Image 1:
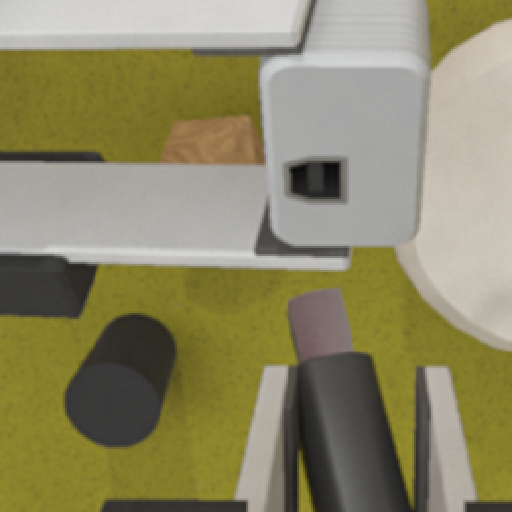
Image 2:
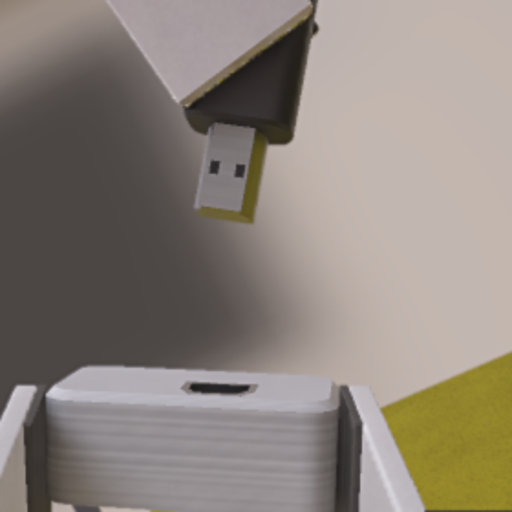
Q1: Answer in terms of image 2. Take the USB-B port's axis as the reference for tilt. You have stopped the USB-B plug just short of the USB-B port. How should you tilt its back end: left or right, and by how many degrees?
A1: Left, 8.7°
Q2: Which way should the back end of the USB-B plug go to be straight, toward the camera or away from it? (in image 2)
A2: Toward the camera, by 11.6°.
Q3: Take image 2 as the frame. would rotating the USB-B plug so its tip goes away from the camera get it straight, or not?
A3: yes
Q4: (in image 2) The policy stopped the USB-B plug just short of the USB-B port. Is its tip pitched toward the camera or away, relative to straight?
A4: Its tip is pitched toward the camera.
